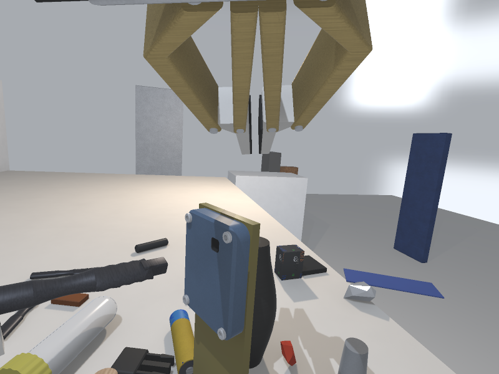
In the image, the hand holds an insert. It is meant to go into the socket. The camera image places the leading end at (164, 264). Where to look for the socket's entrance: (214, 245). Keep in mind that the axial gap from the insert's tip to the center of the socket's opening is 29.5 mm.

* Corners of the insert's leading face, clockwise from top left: (163, 255), (168, 263), (166, 274), (161, 266)
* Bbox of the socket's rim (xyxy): [211, 237, 219, 253]
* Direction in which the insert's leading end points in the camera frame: [0.74, 0.00, 0.68]
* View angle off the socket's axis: 57°
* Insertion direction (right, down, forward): [0.74, -0.06, 0.67]
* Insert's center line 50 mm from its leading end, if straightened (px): (34, 300)
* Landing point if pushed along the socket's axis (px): (214, 251)
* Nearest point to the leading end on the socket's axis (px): (165, 257)

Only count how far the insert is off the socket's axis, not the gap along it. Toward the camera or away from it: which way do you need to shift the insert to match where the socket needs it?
Toward

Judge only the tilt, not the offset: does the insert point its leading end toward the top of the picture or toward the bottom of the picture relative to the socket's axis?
Down

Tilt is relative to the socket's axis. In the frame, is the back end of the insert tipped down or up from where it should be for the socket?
up

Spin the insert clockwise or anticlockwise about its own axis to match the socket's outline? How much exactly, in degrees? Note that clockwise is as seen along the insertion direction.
Can't tell exactly from this view: somewhere between 16° clockwise and 21° anticlockwise. A closer look or another angle would help.

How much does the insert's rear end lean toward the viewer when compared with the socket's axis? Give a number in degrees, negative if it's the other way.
1
